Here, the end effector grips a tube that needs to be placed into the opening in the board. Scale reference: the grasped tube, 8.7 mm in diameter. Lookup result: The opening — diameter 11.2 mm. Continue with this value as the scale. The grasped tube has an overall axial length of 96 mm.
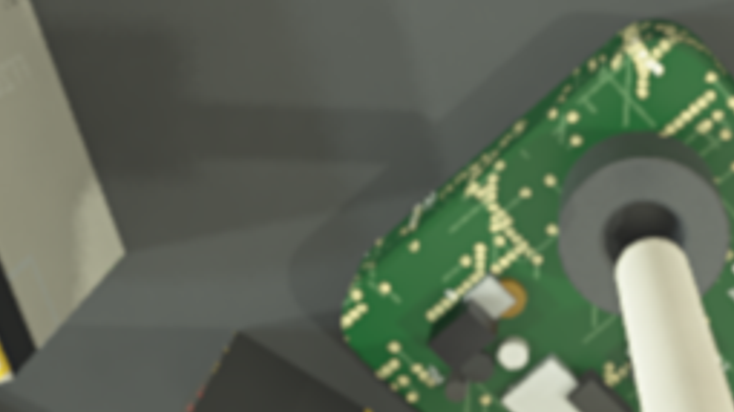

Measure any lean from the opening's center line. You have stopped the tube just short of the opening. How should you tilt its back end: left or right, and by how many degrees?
Left, 3°
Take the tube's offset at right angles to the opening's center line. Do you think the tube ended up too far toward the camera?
Yes
